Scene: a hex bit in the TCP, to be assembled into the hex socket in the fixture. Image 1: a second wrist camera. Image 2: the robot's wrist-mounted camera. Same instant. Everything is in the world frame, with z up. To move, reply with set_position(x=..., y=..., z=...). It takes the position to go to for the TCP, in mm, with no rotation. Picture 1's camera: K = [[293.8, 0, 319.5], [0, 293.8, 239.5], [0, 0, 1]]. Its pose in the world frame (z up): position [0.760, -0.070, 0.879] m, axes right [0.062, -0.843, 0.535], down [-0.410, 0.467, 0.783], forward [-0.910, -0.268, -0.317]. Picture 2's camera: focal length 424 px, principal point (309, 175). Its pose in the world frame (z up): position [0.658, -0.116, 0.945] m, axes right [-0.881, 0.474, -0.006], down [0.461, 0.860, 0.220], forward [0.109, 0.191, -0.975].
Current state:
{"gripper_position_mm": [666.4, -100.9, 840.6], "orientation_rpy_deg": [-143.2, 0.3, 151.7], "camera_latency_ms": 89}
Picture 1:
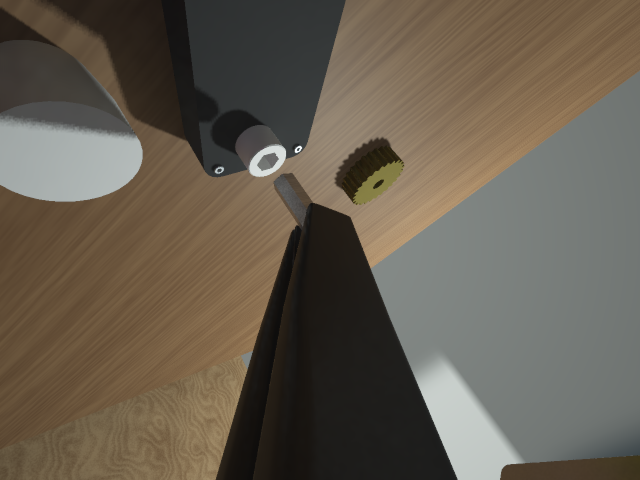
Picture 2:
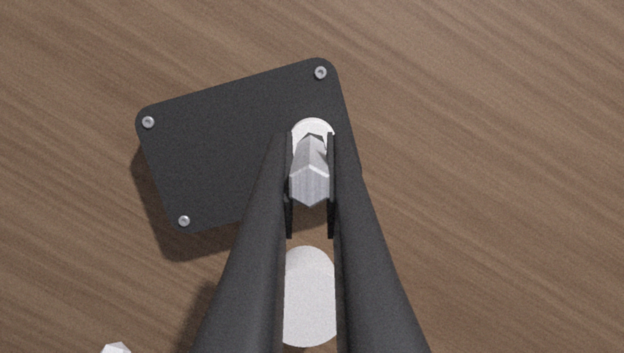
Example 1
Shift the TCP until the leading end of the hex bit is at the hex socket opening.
set_position(x=666.2, y=-100.2, z=830.2)
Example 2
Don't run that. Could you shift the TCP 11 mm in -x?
set_position(x=655.4, y=-100.9, z=840.6)
